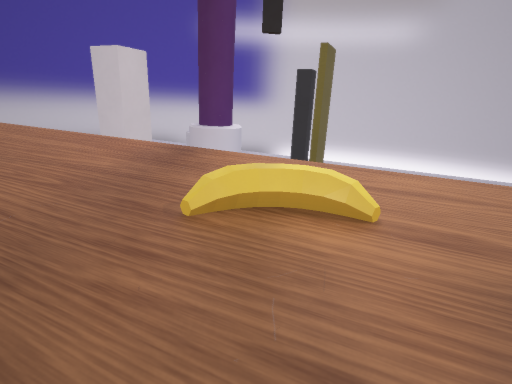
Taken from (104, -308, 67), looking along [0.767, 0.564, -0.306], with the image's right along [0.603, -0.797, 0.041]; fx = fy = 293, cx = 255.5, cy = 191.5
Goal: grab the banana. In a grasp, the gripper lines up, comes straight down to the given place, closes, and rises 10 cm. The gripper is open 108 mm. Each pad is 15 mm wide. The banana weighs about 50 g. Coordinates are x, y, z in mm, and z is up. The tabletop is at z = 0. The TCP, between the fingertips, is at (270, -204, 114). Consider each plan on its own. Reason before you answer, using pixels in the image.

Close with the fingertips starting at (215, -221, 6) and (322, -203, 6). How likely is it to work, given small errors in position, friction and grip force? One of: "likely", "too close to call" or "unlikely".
Open fingertips: (247, 219) and (310, 176)
Their height above the table: 6 mm
Way in: clear.
The fingers overlap it by 19 mm from their tips.
Width at the pads: 34 mm
Once gripped, the pads press on it head-on.
Weight: about 50 g
Center of mass: (279, 188), 5 mm horizontally from the middle of where it's gripped
The pads can hold that.
Answer: likely

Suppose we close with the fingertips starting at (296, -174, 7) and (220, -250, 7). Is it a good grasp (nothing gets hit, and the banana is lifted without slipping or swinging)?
Open fingertips: (264, 174) and (301, 231)
Their height above the table: 7 mm
Way in: clear.
The fingers overlap it by 18 mm from their tips.
Width at the pads: 30 mm
Once gripped, the pads press on it about 5° from head-on.
Weight: about 50 g
Center of mass: (279, 188), 6 mm horizontally from the middle of where it's gripped
The pads can hold that.
Answer: Yes.
